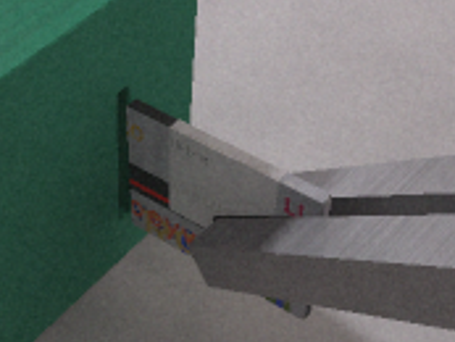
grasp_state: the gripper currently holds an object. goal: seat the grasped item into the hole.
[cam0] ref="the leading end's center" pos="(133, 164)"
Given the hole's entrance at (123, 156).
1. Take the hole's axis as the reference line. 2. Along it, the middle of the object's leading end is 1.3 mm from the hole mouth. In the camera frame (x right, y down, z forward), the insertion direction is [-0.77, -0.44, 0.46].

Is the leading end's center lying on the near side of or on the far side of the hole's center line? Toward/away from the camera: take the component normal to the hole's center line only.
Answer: far side

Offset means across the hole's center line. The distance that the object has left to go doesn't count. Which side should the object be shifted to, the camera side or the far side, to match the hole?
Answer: The camera side, 1.3 mm.
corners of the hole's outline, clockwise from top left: (117, 94), (128, 85), (128, 211), (119, 219)
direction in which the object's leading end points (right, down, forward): [-0.75, -0.46, 0.48]
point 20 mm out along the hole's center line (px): (236, 211)
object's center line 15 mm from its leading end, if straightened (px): (216, 205)
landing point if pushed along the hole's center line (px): (126, 160)
